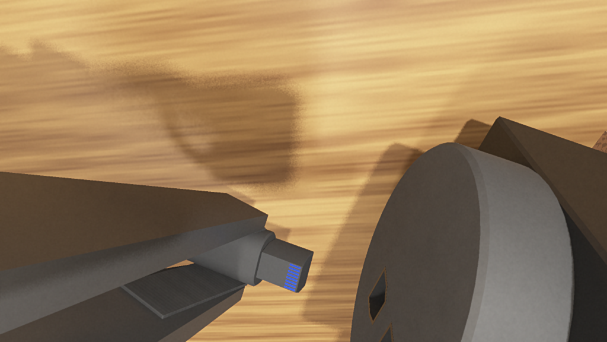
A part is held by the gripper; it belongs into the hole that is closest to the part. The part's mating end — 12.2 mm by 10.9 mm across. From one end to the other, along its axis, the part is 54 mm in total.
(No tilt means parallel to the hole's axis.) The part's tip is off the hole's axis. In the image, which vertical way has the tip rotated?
Down
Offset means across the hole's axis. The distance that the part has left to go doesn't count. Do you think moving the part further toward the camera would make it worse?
No
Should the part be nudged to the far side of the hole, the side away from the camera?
No
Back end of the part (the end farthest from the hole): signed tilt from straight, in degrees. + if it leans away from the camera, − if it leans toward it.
20°
